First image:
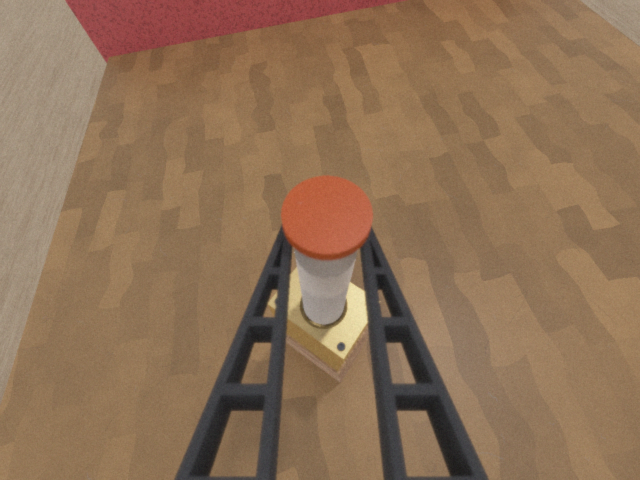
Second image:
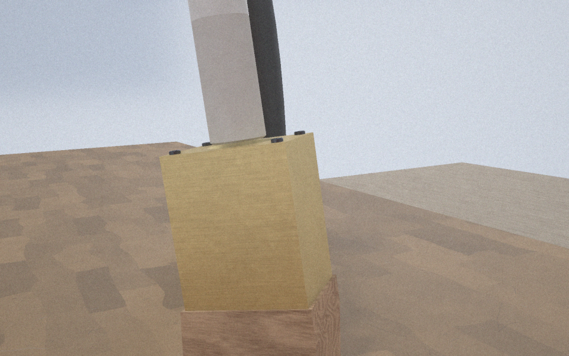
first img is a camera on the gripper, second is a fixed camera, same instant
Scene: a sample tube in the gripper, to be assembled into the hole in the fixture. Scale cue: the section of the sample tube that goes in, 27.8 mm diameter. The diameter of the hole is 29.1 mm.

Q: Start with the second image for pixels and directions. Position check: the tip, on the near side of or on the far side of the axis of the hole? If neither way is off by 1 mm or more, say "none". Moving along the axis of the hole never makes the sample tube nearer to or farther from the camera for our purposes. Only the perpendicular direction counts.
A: none

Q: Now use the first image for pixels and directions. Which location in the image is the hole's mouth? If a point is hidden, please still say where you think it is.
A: (323, 304)

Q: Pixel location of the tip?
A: (323, 304)

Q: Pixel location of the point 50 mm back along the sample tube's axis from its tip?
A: (324, 278)

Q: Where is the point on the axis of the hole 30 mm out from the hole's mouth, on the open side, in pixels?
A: (324, 290)

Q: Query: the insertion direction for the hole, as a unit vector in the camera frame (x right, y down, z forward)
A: [0.00, 0.46, 0.89]

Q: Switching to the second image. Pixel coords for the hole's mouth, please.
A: (238, 143)

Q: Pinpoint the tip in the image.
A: (238, 141)

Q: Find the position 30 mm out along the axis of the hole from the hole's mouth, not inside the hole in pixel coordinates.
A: (229, 82)

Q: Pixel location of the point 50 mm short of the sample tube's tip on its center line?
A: (222, 38)

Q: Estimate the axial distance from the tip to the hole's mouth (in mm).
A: 1 mm

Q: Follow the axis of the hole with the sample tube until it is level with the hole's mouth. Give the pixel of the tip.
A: (238, 143)

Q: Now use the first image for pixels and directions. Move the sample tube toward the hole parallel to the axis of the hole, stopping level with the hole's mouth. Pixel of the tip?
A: (323, 304)
